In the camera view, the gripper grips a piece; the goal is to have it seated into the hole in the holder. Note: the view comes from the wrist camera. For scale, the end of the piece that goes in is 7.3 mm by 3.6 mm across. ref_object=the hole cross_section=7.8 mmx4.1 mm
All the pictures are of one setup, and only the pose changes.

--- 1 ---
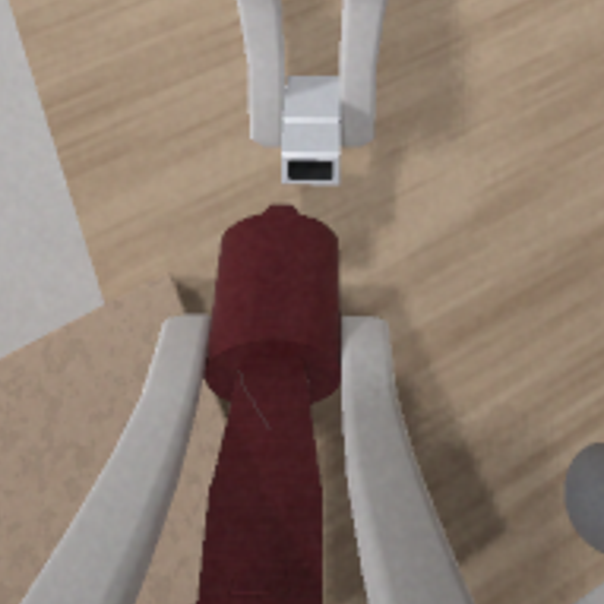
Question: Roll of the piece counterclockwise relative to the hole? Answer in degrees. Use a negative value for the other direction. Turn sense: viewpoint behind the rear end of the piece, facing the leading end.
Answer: 0

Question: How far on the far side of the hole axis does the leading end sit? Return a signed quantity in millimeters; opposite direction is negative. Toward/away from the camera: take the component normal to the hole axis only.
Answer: -0.9

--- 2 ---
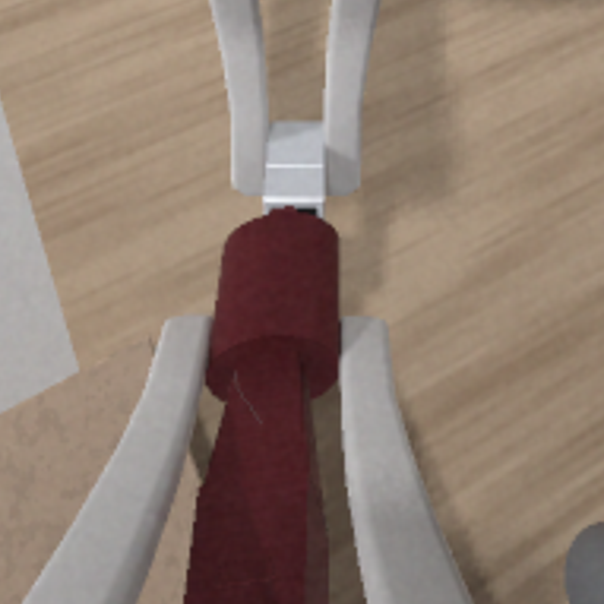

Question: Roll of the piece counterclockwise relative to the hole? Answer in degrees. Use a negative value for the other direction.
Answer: 13

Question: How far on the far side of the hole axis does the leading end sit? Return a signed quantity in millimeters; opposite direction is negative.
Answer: -4.0
